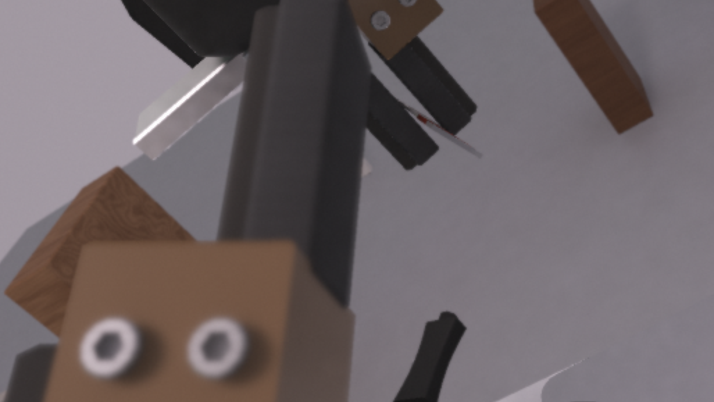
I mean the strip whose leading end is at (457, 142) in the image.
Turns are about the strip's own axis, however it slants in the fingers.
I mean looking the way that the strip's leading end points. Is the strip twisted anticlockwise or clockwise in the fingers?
Clockwise

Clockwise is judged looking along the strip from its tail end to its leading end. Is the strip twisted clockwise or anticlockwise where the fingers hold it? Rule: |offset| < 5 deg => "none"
Clockwise

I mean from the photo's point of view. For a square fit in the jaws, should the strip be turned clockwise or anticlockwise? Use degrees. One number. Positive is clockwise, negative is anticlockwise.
15.3
